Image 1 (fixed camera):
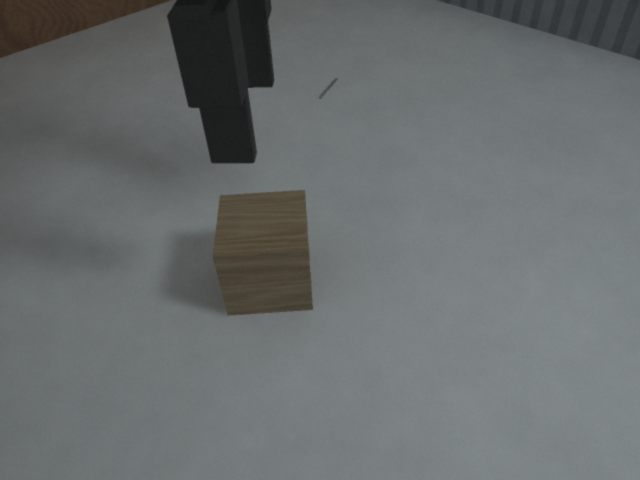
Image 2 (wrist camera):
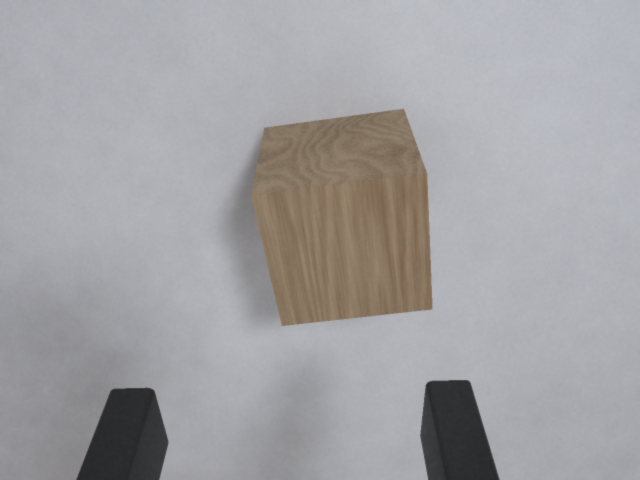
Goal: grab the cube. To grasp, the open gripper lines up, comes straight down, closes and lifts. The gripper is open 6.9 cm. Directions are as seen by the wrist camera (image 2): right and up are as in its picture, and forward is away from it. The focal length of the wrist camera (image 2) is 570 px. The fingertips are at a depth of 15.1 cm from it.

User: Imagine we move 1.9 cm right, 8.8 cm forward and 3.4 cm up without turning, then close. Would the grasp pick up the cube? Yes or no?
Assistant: Yes
